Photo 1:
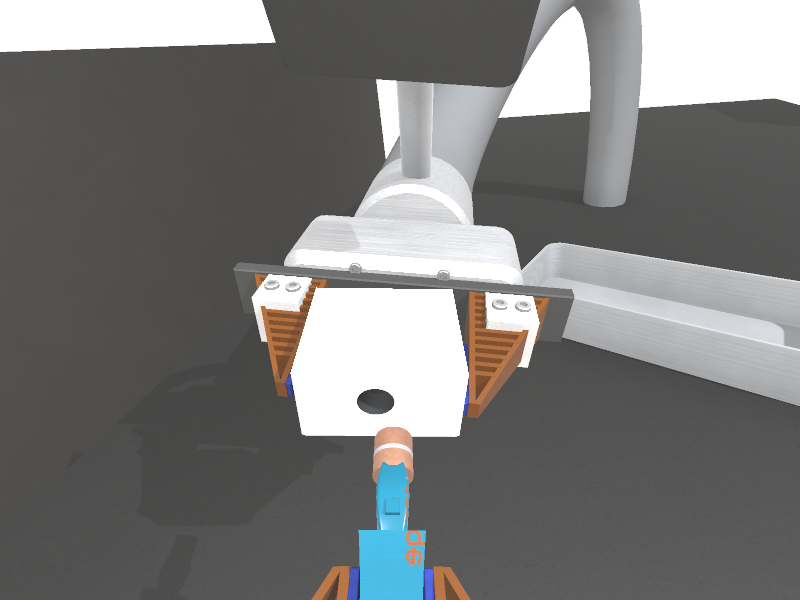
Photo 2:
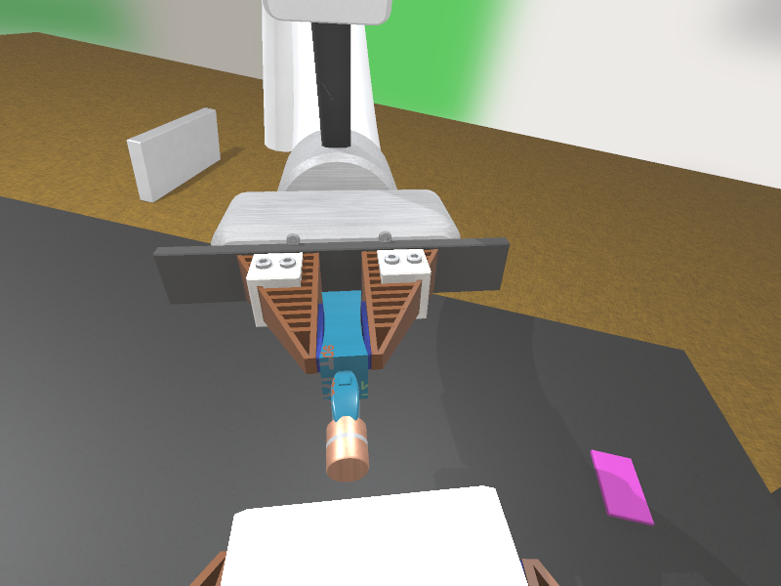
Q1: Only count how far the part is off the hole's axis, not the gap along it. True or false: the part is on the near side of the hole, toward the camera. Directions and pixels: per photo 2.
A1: False

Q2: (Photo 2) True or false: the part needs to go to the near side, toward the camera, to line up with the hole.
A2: True

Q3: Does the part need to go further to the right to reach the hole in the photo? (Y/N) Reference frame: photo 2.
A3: Y

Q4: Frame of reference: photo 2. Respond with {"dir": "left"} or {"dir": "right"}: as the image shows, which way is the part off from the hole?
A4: {"dir": "left"}

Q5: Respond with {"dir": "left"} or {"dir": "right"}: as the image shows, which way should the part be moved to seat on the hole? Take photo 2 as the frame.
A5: {"dir": "right"}
